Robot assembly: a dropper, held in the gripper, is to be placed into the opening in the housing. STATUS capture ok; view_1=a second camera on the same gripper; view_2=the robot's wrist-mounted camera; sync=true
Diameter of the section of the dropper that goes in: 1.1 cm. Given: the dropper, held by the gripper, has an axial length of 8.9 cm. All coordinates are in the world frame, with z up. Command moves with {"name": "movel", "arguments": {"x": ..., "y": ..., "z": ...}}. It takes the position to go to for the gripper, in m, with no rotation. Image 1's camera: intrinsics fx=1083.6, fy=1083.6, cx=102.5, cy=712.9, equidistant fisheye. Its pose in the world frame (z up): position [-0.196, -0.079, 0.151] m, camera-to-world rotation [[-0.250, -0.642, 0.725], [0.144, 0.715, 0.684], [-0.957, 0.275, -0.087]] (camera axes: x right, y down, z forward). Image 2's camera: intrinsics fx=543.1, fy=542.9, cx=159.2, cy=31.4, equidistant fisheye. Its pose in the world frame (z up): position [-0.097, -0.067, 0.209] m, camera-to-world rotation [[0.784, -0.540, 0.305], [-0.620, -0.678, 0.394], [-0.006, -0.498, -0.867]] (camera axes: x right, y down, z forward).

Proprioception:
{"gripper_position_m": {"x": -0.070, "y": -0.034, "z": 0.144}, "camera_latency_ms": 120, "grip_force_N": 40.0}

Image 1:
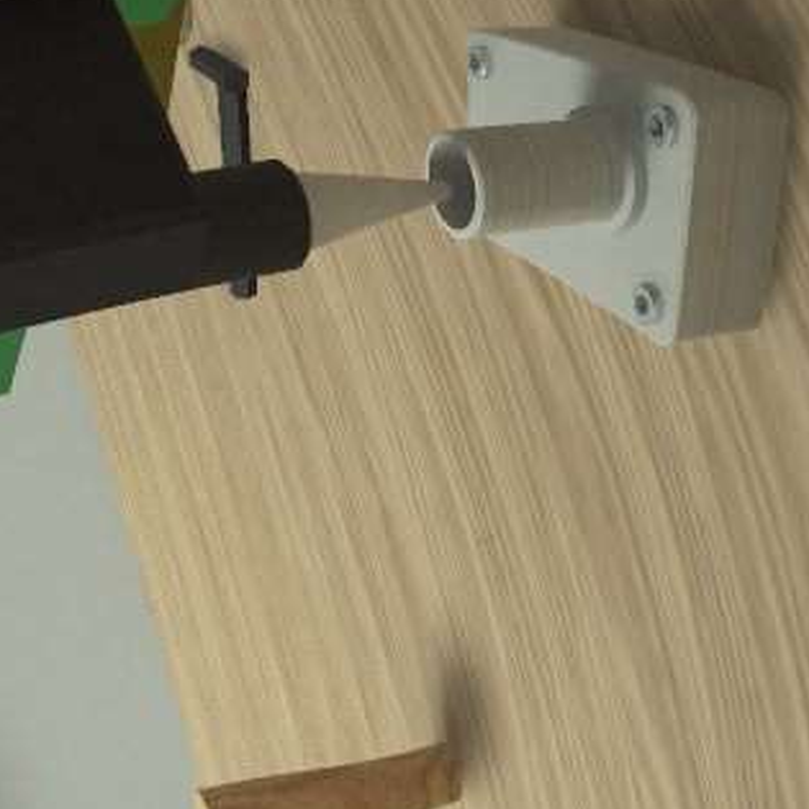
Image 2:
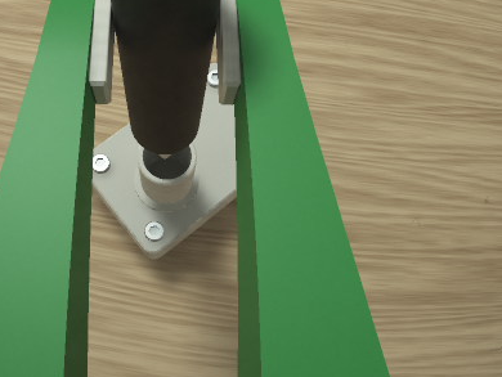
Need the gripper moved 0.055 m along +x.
{"name": "movel", "arguments": {"x": -0.015, "y": -0.034, "z": 0.144}}
